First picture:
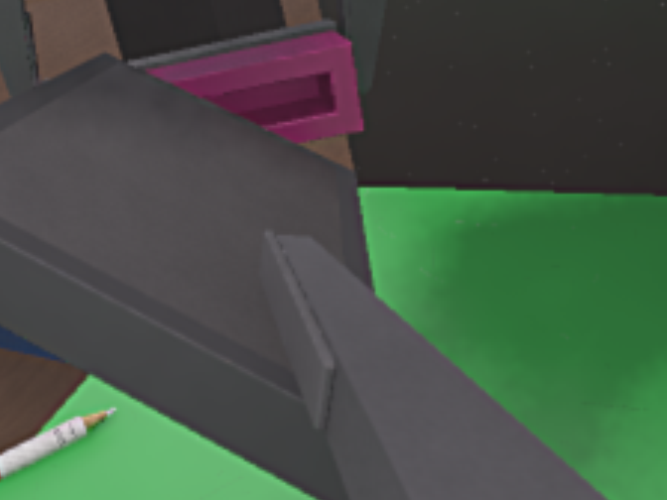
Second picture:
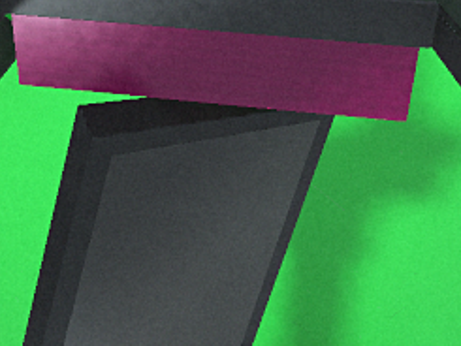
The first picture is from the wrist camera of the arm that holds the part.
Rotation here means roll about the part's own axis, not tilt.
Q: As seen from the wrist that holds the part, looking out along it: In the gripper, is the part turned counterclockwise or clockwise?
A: Clockwise
